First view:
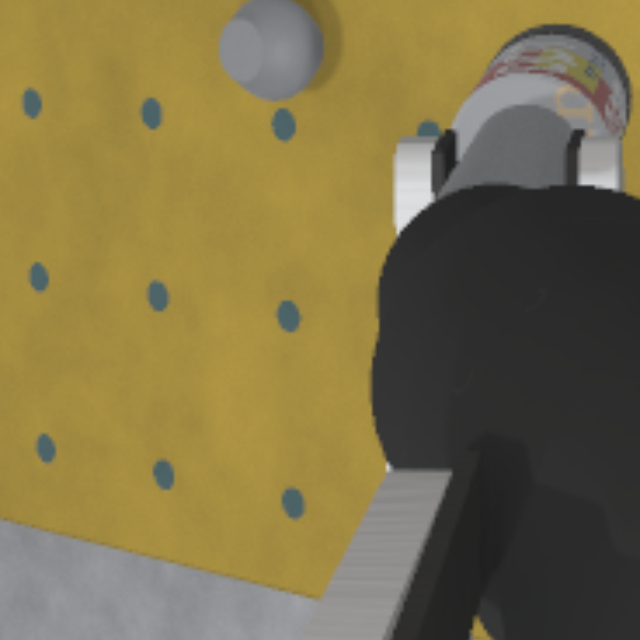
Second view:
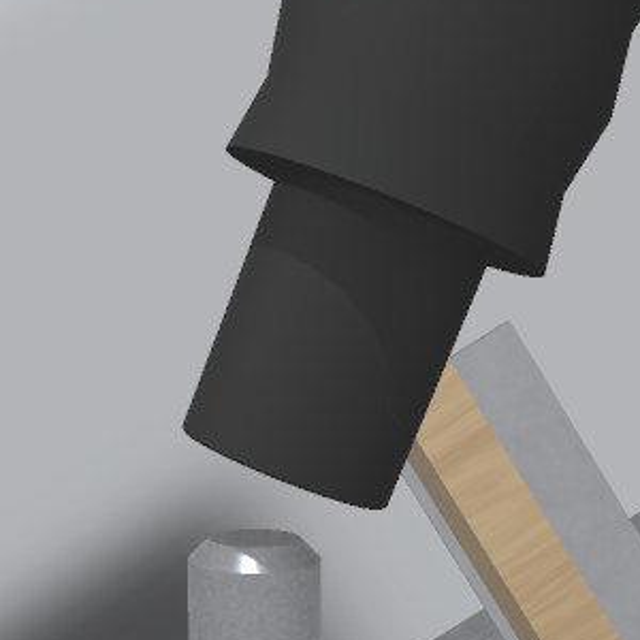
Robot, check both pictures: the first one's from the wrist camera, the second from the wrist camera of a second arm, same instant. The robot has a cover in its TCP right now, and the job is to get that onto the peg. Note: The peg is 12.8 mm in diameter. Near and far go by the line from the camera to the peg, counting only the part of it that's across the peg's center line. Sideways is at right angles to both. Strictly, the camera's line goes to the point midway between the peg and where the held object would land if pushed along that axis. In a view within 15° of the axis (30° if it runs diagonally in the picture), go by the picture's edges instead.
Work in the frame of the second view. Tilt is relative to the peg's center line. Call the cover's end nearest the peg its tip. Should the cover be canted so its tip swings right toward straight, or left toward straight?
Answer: Right

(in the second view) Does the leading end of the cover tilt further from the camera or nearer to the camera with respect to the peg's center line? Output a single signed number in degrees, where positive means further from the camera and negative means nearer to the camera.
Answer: -1

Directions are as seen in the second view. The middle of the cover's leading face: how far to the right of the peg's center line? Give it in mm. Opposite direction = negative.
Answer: 3

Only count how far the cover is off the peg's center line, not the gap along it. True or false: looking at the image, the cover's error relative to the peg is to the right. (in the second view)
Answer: True
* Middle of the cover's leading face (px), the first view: (489, 293)
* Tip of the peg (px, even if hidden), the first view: (469, 272)
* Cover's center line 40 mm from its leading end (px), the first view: (617, 433)
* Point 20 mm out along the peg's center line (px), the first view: (435, 340)
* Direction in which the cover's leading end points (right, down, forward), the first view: [-0.36, -0.20, 0.91]
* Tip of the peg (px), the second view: (254, 537)
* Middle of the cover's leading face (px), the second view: (283, 468)
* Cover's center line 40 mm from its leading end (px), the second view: (451, 44)
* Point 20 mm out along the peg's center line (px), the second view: (254, 322)
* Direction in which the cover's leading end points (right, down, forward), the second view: [-0.36, 0.91, 0.20]
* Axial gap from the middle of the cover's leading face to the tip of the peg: 7 mm
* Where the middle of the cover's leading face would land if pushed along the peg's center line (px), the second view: (283, 537)
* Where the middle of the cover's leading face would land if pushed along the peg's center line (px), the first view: (498, 273)

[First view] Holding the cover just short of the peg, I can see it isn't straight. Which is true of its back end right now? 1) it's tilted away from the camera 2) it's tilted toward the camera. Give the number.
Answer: 2
